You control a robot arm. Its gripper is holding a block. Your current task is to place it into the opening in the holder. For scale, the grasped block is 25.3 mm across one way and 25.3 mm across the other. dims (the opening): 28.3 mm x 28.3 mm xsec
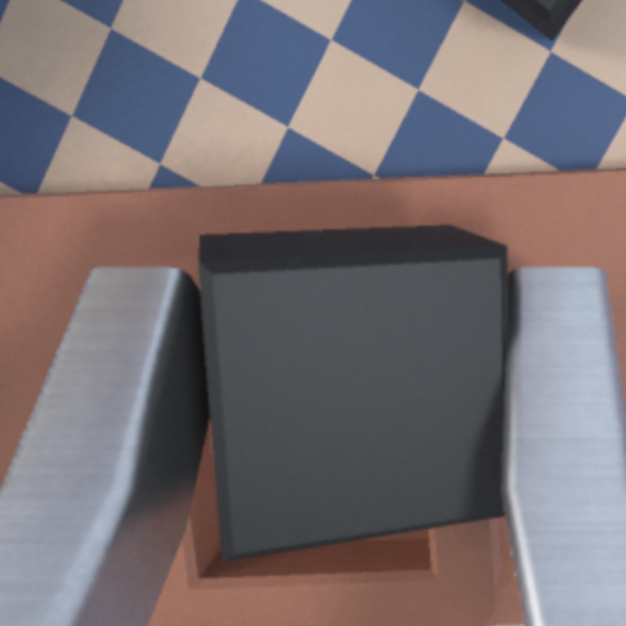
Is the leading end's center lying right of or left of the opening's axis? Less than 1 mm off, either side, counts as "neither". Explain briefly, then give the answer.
Leading end at x=336, y=346, opening at x=300, y=466
Gap along the axis ≈ 5.7 mm
Pushed straight in, it lands at x=348, y=334
Its miss has a component of 54.5 px right
Scale that way ≈ 8.7 px/mm
Offset = 54.5 / 8.7 = 6.3 mm
So: right
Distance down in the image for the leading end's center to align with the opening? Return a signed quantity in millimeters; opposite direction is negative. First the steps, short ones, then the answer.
Leading end at x=336, y=346, opening at x=300, y=466
Gap along the axis ≈ 5.7 mm
Pushed straight in, it lands at x=348, y=334
Its miss has a component of 133.1 px up in the image
Scale that way ≈ 8.34 px/mm
Offset = 133.1 / 8.34 = 16.0 mm
So: 16.0
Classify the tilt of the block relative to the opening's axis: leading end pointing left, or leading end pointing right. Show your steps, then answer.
Leading end at x=336, y=346
20 mm back along its center line: x=366, y=397
If it were straight, that would be at x=278, y=405
The difference has a component of 84.2 px right
At about 11.67 px/mm, that's 84.2 / 11.67 = 7.2 mm
Its back end leans asin(7.2 / 20) = 21° that way, so its leading end points left
So: left
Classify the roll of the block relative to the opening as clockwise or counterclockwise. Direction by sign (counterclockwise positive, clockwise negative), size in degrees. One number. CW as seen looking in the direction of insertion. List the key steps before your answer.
Across its leading end, its midline runs from x=219, y=356 to x=442, y=337
Matched to the opening, that would run from x=220, y=361 to x=442, y=332
So it's rolled about 3° clockwise
So: -3
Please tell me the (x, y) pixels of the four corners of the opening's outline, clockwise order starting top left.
x=164, y=354, x=412, y=344, x=430, y=573, x=195, y=582
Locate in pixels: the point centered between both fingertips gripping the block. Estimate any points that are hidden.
x=360, y=305
